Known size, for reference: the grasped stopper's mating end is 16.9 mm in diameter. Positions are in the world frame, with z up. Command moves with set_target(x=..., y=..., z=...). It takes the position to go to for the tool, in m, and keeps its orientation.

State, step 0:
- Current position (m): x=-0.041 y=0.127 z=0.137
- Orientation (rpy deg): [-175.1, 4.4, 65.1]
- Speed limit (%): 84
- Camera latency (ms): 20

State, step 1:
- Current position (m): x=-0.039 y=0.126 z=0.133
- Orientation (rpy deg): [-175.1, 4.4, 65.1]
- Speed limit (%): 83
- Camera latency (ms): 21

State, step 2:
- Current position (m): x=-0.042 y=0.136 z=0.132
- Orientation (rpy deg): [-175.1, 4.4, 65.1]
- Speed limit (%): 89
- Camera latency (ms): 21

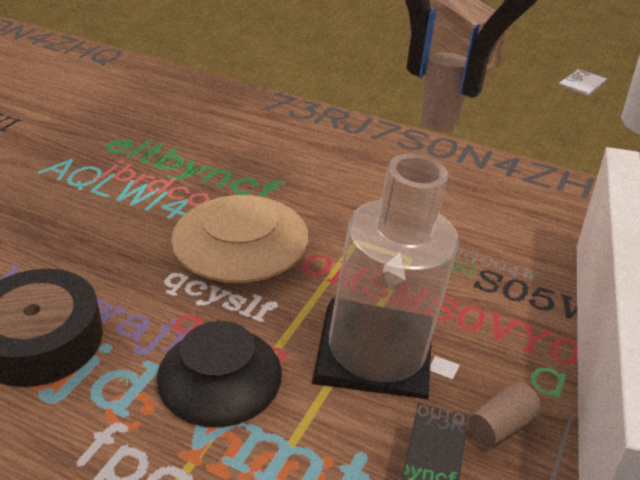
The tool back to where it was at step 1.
set_target(x=-0.039, y=0.126, z=0.133)
